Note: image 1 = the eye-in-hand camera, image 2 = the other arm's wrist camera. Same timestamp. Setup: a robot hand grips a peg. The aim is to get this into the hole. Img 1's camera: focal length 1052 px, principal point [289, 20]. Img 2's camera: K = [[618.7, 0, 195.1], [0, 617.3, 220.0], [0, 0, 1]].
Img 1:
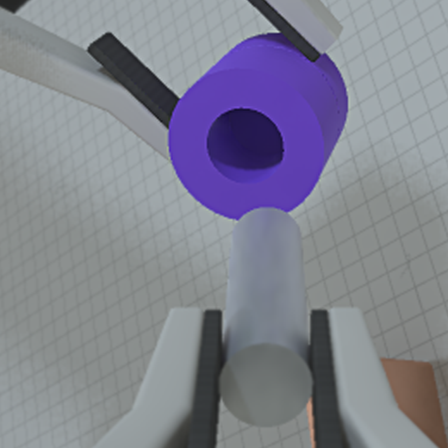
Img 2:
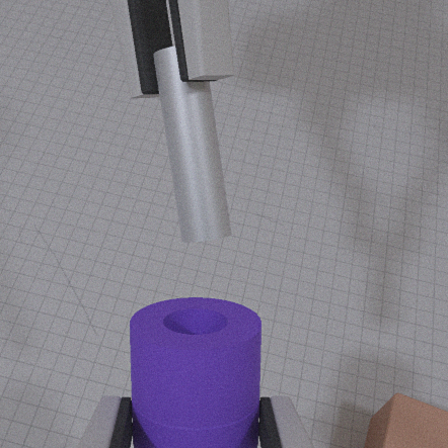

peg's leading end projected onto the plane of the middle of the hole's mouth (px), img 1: [285, 205]
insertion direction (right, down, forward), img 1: [0.20, -0.21, 0.96]
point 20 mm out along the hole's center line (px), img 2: [195, 223]
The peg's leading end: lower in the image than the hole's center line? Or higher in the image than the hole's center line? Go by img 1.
lower
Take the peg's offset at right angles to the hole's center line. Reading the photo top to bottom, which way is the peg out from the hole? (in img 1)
Toward the bottom
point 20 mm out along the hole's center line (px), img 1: [211, 191]
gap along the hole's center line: 13.9 mm
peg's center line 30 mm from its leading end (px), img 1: [266, 344]
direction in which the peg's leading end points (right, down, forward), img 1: [-0.02, -0.22, 0.98]
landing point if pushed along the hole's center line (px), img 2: [206, 299]
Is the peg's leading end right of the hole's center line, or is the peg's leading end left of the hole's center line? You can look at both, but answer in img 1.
right
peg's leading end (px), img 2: [206, 237]
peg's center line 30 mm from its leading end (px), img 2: [185, 95]
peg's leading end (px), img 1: [266, 240]
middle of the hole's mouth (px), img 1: [245, 146]
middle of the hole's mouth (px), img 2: [195, 321]
